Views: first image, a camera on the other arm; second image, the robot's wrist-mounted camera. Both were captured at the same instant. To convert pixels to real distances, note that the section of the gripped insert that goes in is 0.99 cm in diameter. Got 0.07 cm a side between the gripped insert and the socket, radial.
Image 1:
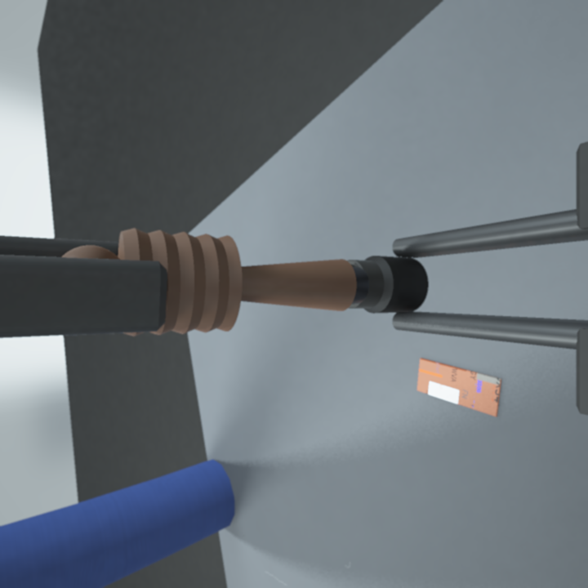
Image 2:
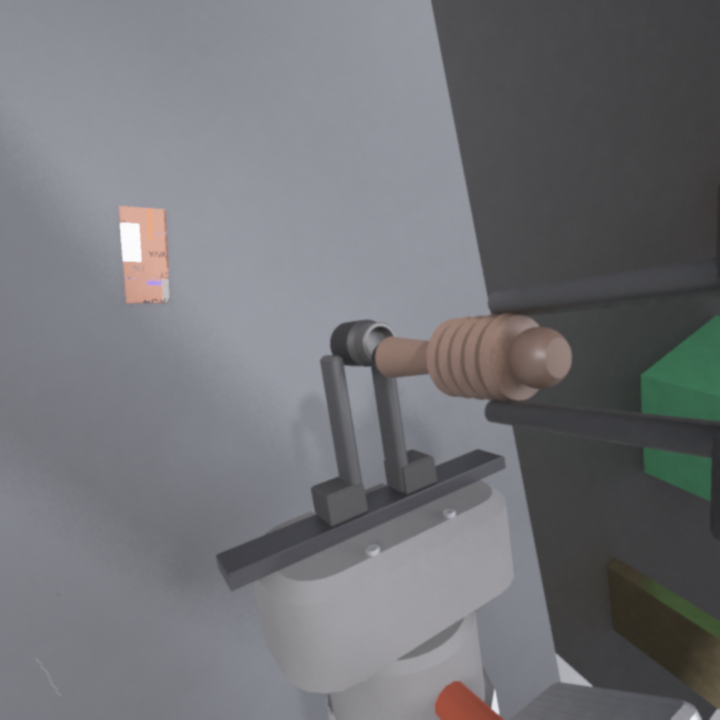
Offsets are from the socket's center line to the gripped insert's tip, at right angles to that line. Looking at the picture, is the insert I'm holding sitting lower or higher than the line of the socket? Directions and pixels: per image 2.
lower

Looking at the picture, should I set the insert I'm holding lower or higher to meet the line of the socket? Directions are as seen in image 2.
higher

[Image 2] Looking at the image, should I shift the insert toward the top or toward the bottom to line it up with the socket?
Shift it toward the top of the image.
